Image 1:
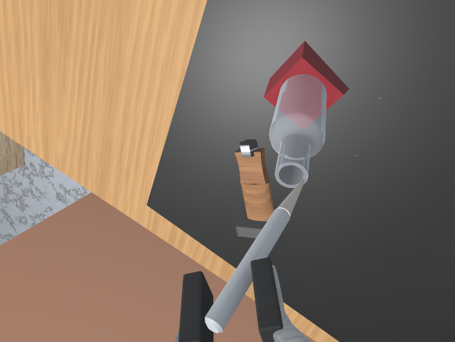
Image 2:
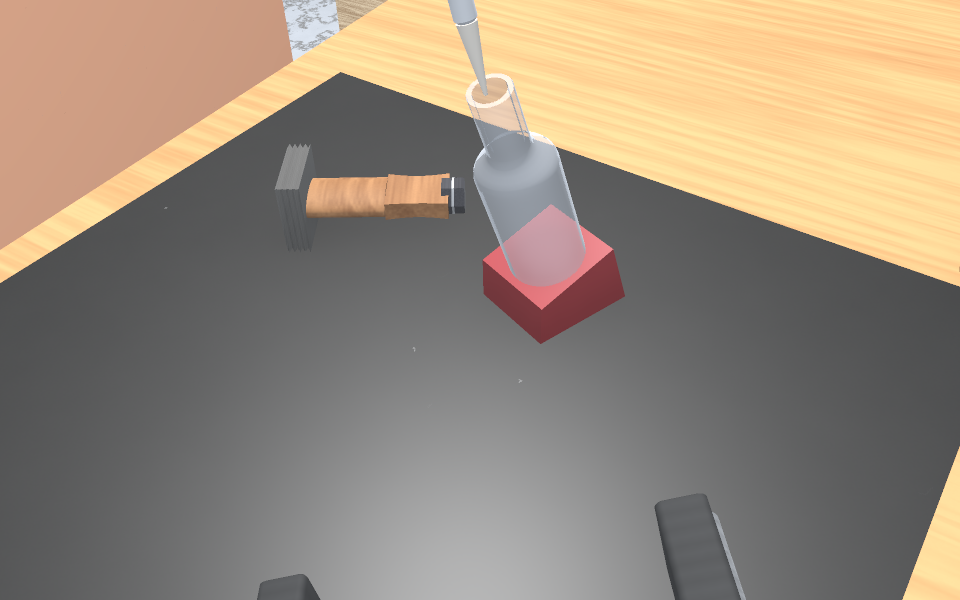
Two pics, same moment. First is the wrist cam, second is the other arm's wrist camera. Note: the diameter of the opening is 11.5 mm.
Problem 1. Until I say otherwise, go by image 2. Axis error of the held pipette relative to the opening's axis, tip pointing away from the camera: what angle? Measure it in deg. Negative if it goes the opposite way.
-18
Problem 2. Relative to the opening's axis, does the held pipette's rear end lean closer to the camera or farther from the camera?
Farther
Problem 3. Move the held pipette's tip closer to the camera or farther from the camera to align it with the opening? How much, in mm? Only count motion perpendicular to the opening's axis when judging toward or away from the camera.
5.7 mm farther
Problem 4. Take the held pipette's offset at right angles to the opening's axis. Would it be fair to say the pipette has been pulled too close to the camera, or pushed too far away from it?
pulled
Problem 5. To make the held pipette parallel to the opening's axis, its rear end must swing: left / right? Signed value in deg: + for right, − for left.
-4
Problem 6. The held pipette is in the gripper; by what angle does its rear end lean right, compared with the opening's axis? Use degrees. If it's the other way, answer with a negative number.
+4
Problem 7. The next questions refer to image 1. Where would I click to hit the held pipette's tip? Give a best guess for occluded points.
(303, 179)
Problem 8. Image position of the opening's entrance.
(291, 175)
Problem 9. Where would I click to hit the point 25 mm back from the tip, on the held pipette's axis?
(280, 217)
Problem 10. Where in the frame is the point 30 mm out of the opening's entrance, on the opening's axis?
(284, 222)
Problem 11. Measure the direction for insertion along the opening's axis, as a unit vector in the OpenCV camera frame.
[0.23, -0.61, 0.76]
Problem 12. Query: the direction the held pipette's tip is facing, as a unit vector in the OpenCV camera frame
[0.51, -0.59, 0.62]
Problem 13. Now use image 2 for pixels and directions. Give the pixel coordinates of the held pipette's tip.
(485, 94)
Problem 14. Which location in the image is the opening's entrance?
(489, 90)
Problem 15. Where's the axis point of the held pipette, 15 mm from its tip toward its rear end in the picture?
(473, 46)
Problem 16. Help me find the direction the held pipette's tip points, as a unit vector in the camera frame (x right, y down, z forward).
[0.25, 0.80, 0.55]
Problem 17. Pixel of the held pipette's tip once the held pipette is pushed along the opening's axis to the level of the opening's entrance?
(489, 103)
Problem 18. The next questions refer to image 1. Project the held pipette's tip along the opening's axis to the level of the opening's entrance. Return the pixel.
(304, 174)
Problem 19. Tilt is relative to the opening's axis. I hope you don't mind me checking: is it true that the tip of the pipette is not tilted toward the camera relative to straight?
No
